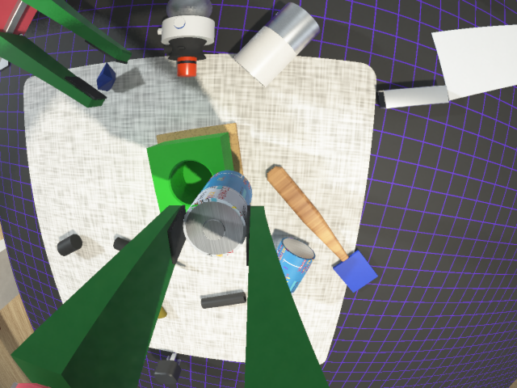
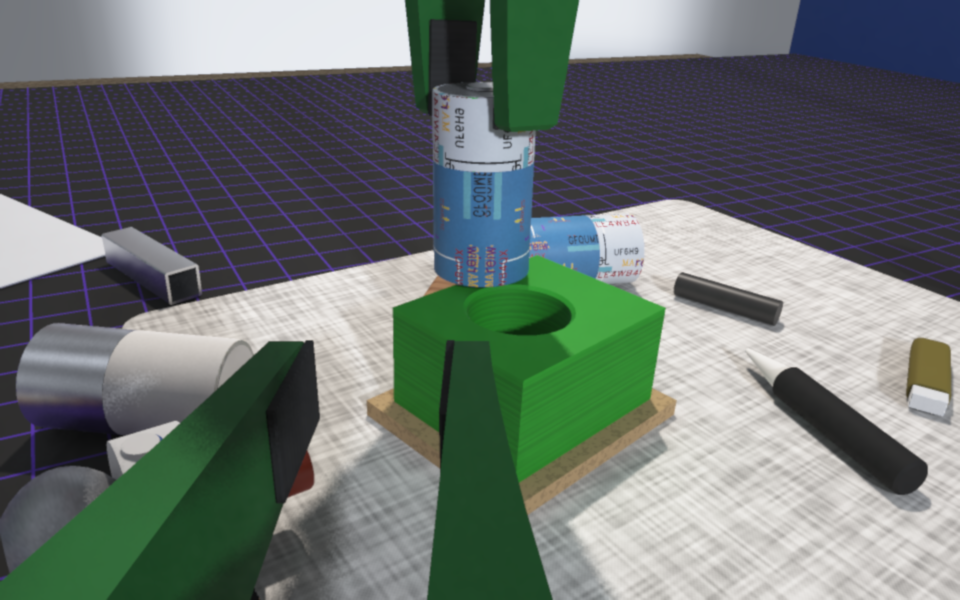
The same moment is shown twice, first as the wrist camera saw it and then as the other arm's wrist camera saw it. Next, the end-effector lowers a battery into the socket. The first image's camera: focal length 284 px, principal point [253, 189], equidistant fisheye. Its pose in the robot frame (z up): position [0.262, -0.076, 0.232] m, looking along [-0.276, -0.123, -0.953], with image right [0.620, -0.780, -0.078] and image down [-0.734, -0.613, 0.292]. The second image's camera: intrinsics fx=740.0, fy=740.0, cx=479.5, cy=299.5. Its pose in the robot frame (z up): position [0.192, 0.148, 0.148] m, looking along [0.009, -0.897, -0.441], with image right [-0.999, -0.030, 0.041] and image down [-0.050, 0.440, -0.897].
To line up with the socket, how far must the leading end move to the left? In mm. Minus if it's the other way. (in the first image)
+28

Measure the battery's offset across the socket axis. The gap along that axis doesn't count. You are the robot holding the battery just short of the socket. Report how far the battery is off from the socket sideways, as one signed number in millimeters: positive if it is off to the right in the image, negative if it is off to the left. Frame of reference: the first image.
+28 mm

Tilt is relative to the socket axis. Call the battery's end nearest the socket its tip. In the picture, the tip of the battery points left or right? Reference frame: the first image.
left

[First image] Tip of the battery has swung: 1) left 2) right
1

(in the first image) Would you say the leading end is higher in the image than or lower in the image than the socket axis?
Lower
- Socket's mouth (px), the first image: [191, 183]
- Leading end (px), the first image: [228, 192]
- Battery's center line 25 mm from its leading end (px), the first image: [223, 204]
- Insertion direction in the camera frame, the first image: [0.08, -0.29, 0.95]
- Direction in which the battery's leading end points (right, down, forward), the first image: [0.04, -0.29, 0.96]
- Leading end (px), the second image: [481, 269]
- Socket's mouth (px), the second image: [519, 308]
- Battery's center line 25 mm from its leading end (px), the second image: [482, 199]
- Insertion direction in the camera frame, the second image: [-0.04, 0.90, 0.44]
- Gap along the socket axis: 2 mm
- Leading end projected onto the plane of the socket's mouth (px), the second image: [481, 274]
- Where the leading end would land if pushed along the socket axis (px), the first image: [229, 192]

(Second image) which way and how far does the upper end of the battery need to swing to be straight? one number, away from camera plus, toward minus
-2°

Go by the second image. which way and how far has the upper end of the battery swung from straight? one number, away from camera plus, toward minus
+2°

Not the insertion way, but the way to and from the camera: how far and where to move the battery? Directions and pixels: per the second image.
25 mm closer to the camera
